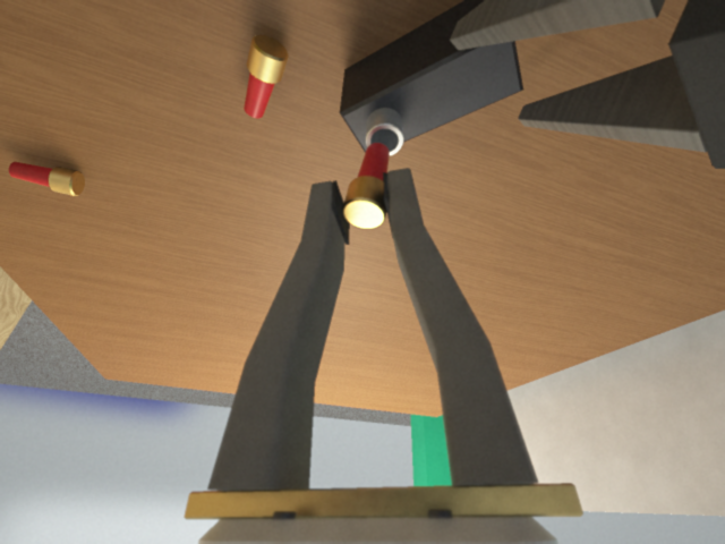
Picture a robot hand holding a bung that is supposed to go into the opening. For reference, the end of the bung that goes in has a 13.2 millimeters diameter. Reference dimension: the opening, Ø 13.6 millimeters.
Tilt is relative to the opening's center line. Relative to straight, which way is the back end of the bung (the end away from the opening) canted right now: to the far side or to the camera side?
Far side
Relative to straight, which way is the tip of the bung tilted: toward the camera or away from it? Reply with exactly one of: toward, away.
toward
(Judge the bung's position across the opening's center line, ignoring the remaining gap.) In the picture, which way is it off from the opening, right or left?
left
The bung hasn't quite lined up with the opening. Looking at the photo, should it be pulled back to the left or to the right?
It should be pulled back to the right.
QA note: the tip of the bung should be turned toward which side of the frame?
Left
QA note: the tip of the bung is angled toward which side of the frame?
Right
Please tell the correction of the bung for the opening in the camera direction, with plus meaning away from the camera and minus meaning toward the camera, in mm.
-4.2 mm
